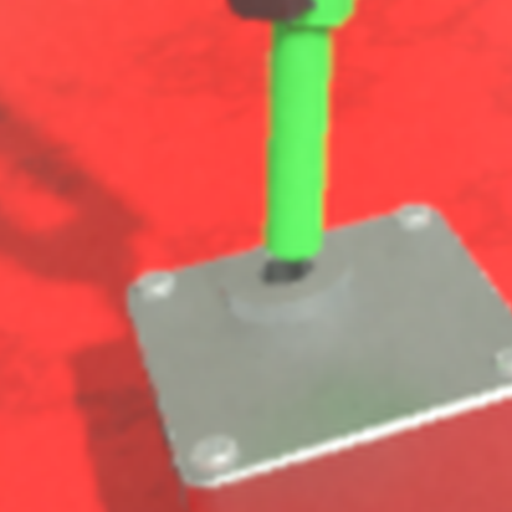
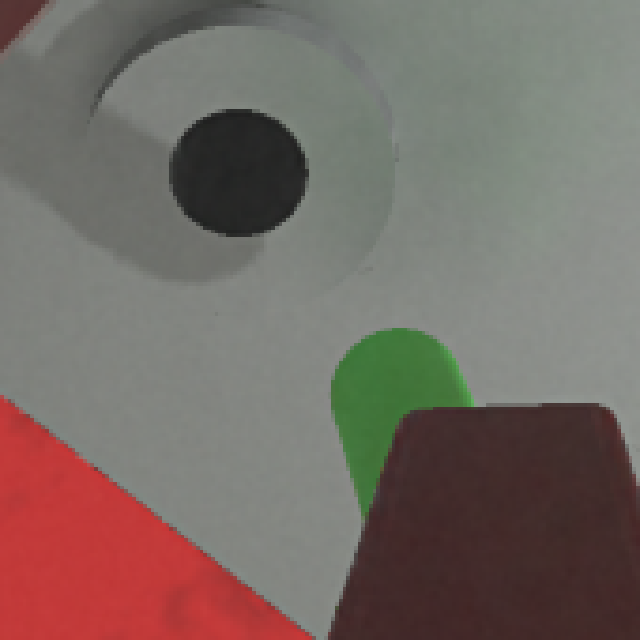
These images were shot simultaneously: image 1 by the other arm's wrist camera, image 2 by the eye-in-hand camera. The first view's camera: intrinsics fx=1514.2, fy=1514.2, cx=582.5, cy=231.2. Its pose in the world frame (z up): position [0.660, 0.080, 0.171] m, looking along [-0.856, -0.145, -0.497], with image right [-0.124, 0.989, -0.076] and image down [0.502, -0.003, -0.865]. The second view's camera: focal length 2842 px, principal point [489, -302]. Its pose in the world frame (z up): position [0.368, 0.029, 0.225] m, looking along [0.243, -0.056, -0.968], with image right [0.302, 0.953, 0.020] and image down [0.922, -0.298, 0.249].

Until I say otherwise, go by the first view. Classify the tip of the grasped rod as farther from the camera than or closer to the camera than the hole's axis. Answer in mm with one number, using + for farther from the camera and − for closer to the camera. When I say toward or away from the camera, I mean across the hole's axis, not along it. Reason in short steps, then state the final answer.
The first view: tip at [292, 249], hole at [285, 269]
The second view: tip at [395, 389], hole at [238, 173]
Let g be the gap along the axis, d the offset away from the first view's camera, and s the offset to the right in the first view
s ≈ 1.8 mm
In the first view it looks 3.0 mm out along the axis: 0.87 g + 0.49 d = 3.0
In the second view it looks 12.8 mm out along the axis: 0.41 g - 0.59 d - 0.69 s = 12.8
Solving: g = 12.1 mm, d = -15.4 mm
Answer: -15.4
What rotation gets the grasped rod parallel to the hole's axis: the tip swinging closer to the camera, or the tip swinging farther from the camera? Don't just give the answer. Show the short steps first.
If it were straight, the grasped rod would be seen about 61° from end-on
It's seen about 64° from end-on
Its back end leans 64 - 61 = 3° farther from the camera, so its tip points closer to the camera
Answer: Farther
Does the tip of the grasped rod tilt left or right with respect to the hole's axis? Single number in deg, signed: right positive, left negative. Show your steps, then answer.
Tip at [292, 249]
30 mm back along its center line: [299, 74]
If it were straight, that would be at [259, 80]
The difference has a component of 40.9 px right
At about 6.61 px/mm, that's 40.9 / 6.61 = 6.2 mm
Its back end leans asin(6.2 / 30) = 12° that way, so its tip points left
Answer: -12
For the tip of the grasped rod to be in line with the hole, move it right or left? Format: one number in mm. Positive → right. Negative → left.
-1.8
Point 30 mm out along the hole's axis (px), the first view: [254, 115]
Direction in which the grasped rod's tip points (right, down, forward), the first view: [-0.11, 0.91, 0.41]
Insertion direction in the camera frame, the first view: [0.08, 0.86, 0.50]
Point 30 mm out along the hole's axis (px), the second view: [206, 375]
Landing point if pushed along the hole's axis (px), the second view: [397, 308]
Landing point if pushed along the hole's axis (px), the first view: [305, 312]
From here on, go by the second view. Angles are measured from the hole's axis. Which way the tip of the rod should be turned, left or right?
It should be turned to the right.
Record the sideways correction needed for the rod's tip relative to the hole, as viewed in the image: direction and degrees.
Right, 6°
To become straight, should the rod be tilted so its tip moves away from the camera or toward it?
It should be tilted so its tip moves toward the camera.
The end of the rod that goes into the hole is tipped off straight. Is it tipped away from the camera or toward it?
away
